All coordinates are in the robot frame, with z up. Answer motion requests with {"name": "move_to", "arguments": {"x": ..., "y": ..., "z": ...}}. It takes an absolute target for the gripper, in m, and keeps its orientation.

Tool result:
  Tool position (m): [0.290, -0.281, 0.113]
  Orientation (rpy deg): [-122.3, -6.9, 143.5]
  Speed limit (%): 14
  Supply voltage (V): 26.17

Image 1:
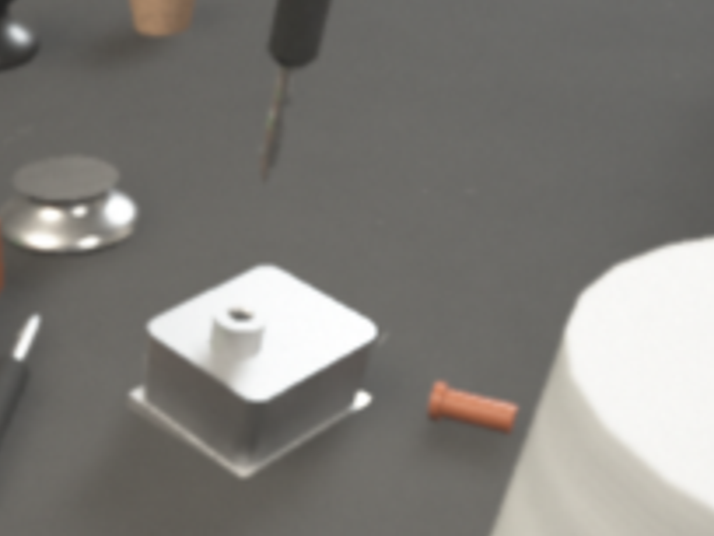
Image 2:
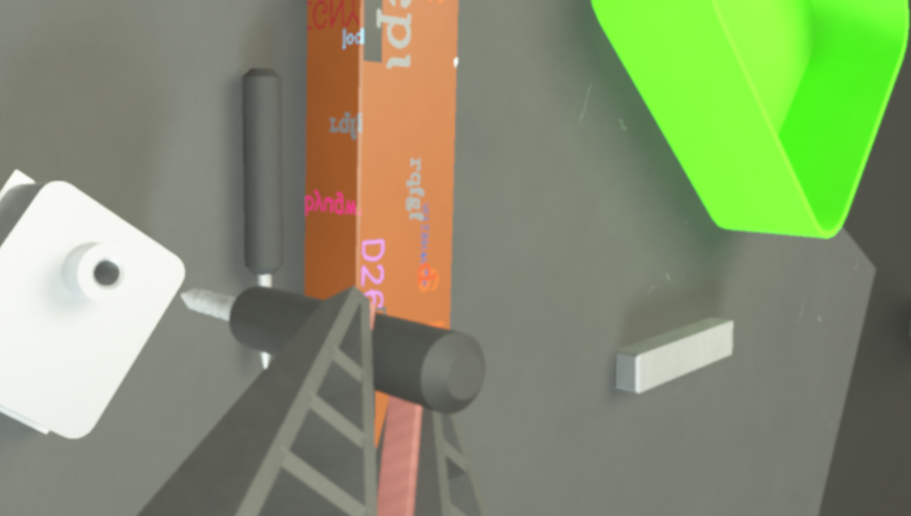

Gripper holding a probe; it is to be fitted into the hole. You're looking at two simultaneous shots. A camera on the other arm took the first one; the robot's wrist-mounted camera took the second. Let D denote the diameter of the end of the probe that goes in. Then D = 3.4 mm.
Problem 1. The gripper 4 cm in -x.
{"name": "move_to", "arguments": {"x": 0.250, "y": -0.281, "z": 0.113}}
